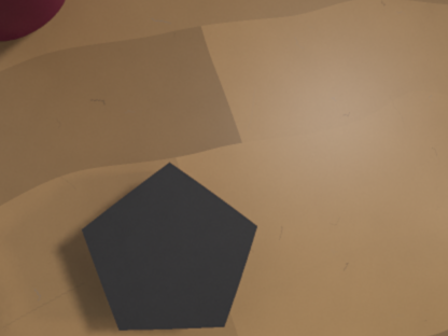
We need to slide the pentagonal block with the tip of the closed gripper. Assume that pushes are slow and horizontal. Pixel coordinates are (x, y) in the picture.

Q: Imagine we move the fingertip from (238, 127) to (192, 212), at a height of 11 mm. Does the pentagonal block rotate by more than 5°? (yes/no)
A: no

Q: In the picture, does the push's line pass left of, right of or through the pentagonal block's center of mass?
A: Through it

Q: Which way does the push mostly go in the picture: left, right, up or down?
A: down
